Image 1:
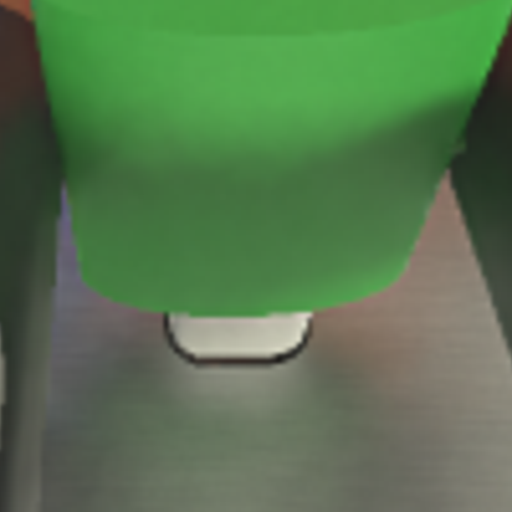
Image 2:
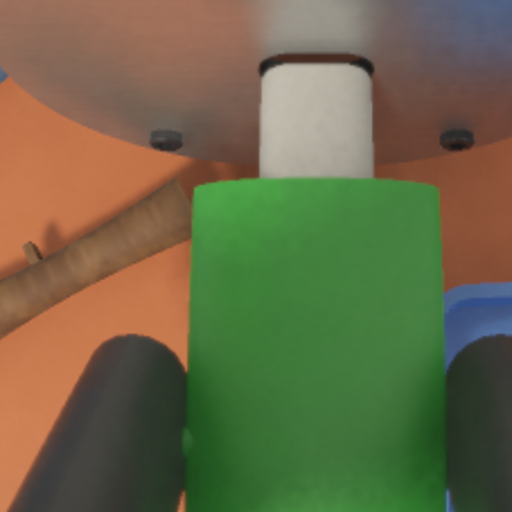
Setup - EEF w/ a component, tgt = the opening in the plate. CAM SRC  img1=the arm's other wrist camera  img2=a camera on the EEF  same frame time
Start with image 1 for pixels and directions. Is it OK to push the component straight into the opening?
Yes. It's lined up and straight, so guide it straight in.
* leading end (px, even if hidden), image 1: (237, 314)
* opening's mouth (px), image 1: (237, 317)
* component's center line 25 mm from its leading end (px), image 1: (246, 237)
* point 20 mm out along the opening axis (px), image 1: (244, 259)
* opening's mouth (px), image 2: (316, 70)
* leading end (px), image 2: (316, 78)
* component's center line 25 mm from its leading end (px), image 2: (316, 250)
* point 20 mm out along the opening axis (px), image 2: (316, 204)
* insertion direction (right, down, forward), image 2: [0.00, -0.95, 0.32]
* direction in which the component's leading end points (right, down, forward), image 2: [0.00, -0.95, 0.32]
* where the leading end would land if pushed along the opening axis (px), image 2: (316, 70)
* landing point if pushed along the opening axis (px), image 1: (237, 317)
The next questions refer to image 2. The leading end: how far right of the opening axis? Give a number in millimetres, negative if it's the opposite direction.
0.0
